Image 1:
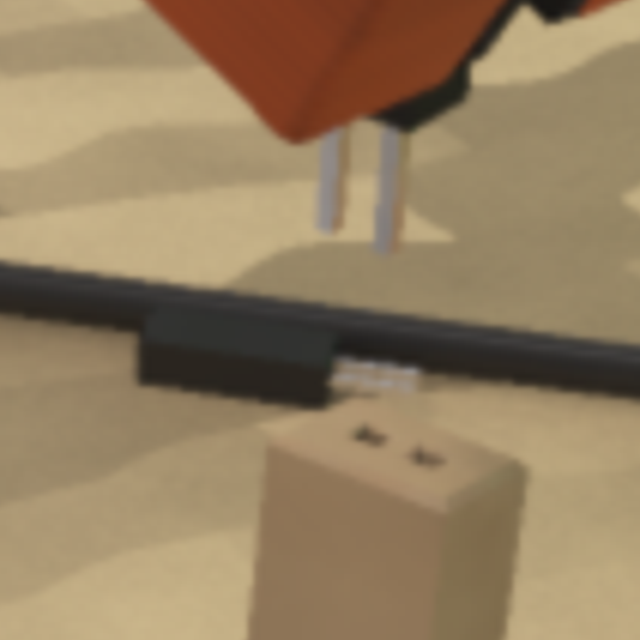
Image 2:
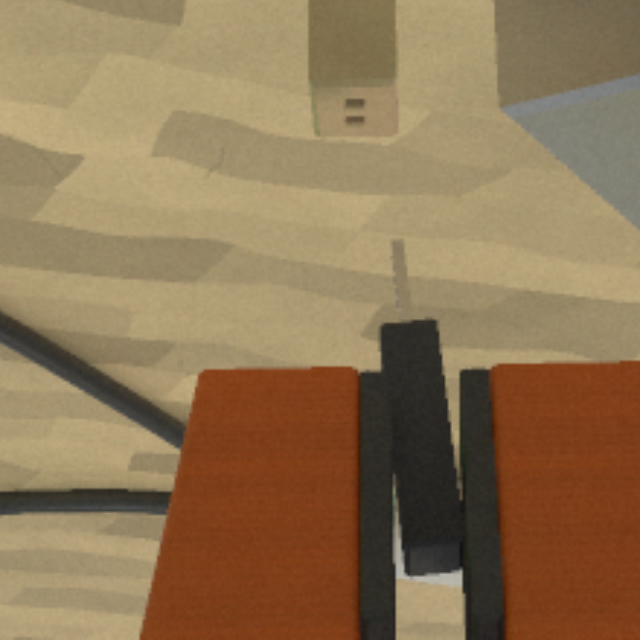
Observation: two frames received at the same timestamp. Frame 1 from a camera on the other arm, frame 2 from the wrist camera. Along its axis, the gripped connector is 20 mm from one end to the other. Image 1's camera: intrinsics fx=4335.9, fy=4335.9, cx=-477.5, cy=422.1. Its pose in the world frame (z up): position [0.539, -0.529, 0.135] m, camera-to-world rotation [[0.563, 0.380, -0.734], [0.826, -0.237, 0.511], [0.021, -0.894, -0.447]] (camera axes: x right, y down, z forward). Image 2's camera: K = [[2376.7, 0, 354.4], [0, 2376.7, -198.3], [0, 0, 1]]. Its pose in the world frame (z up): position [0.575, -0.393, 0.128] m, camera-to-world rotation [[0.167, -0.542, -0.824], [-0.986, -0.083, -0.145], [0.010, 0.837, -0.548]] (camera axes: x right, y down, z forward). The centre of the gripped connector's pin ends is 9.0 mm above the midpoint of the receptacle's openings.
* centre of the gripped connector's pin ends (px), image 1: [358, 239]
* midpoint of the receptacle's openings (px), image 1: [399, 445]
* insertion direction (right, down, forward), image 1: [-0.02, 0.89, 0.45]
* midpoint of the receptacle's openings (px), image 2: [354, 112]
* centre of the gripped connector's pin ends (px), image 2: [397, 250]
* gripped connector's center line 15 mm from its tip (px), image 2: [425, 483]
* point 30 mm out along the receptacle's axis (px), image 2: [359, 584]
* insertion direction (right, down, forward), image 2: [-0.01, -0.84, 0.55]
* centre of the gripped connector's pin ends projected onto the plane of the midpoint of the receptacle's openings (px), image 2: [394, 120]
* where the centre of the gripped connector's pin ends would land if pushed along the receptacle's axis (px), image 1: [332, 455]
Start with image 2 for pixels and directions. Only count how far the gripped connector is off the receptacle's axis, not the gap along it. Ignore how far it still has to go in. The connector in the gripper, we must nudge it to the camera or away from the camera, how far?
To the camera, 1.2 mm.
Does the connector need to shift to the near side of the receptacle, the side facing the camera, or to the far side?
near
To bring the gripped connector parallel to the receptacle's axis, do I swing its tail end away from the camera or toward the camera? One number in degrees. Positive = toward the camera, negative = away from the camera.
-1
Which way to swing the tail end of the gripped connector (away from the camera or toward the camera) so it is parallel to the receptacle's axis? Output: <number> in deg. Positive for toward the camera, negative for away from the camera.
-1
